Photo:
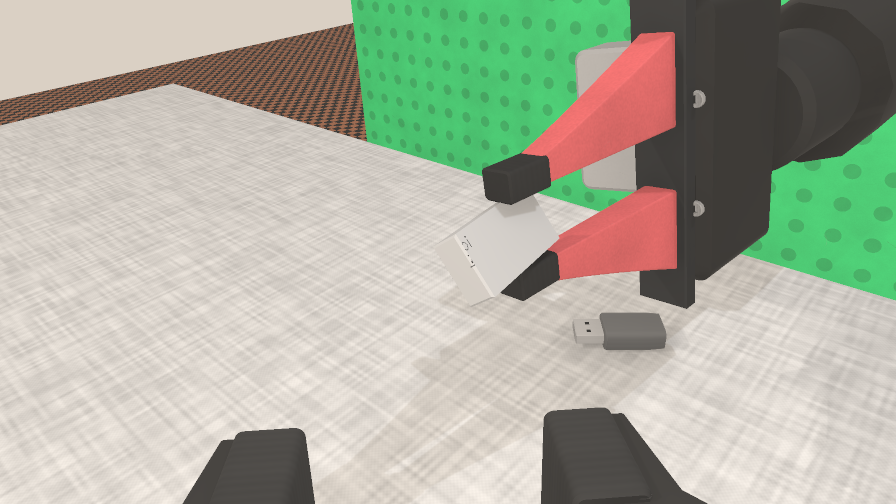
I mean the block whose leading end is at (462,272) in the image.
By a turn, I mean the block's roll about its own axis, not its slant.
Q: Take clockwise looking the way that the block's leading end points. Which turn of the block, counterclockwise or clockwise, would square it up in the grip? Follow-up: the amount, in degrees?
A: Counterclockwise, 29.0°
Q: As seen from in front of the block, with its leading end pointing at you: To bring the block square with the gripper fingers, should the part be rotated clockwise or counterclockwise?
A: Clockwise
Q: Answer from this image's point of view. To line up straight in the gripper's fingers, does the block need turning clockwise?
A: Yes
